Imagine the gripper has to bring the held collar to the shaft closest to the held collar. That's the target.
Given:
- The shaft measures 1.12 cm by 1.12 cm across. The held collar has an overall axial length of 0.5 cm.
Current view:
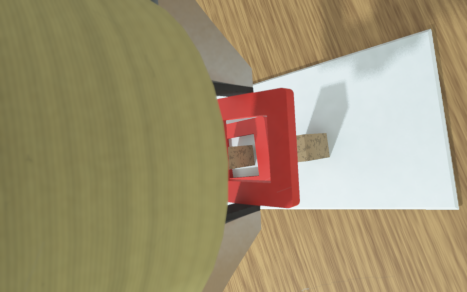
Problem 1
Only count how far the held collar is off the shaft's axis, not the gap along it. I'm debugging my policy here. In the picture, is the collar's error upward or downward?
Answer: Upward
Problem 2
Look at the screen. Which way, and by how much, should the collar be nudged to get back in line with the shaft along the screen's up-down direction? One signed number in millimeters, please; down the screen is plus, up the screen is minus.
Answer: +1.9 mm
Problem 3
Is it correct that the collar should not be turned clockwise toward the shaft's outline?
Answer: Yes
